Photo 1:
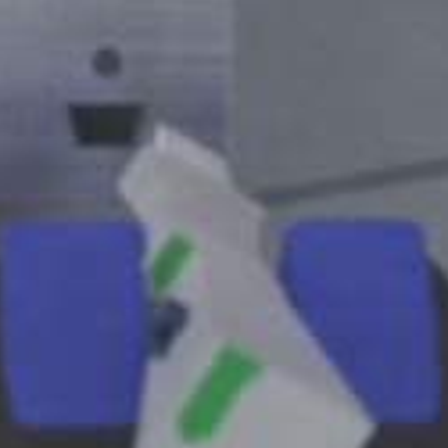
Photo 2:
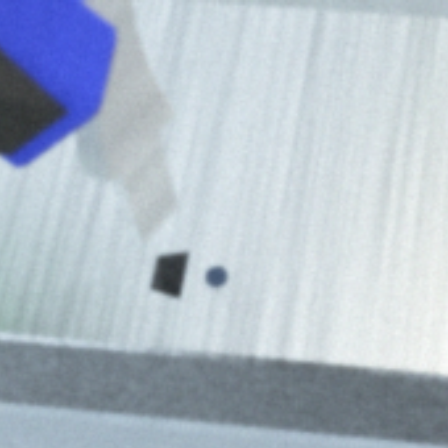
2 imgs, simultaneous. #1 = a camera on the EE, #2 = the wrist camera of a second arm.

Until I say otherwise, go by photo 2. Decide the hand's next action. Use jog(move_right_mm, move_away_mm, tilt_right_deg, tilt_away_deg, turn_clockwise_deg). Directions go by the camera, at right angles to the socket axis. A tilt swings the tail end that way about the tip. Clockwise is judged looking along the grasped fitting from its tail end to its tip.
jog(0.9, 4.1, 6, -1, -30)
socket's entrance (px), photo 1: (106, 125)
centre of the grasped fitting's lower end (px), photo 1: (180, 155)
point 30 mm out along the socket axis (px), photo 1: (122, 222)
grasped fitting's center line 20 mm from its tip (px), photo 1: (207, 259)
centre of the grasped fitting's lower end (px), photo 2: (150, 220)
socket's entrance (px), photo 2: (169, 273)
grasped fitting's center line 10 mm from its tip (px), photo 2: (123, 131)
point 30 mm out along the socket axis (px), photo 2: (131, 0)
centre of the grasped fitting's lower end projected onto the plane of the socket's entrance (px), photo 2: (164, 312)
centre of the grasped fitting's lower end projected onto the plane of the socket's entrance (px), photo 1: (170, 121)
